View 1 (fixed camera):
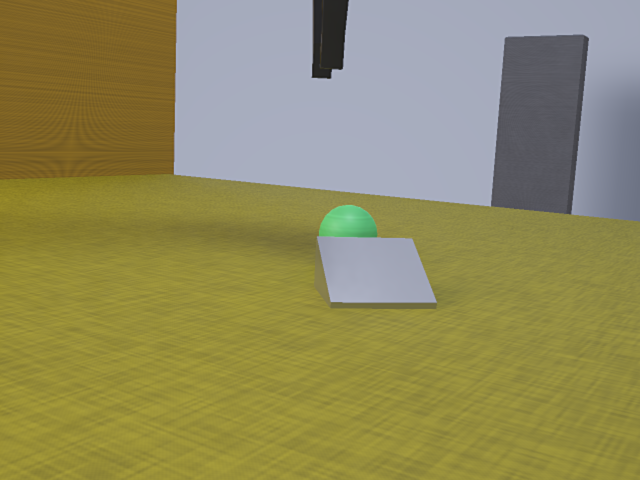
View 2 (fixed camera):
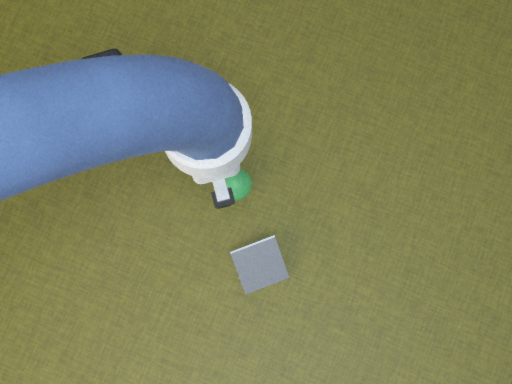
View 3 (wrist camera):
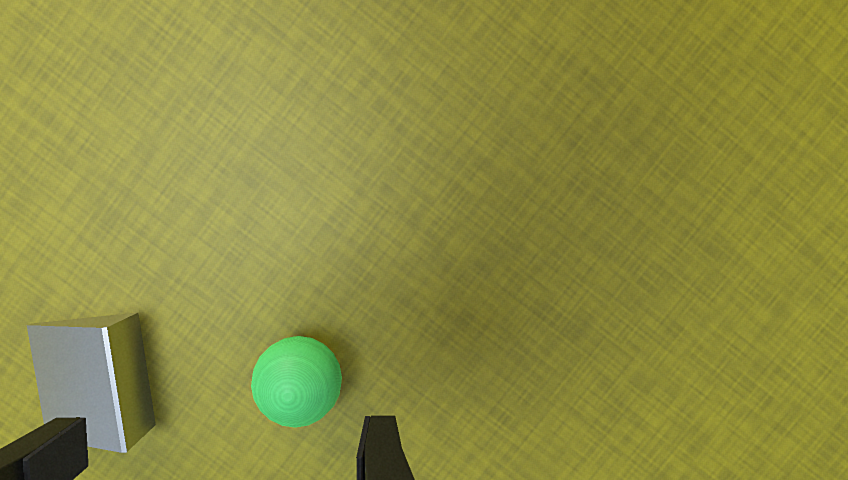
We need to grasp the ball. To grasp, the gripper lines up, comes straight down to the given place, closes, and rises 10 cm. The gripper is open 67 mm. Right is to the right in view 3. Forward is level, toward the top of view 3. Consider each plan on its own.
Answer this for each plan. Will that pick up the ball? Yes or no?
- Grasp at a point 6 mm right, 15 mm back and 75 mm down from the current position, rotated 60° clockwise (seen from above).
No
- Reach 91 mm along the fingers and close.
No
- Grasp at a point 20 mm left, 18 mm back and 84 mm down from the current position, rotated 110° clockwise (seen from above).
No
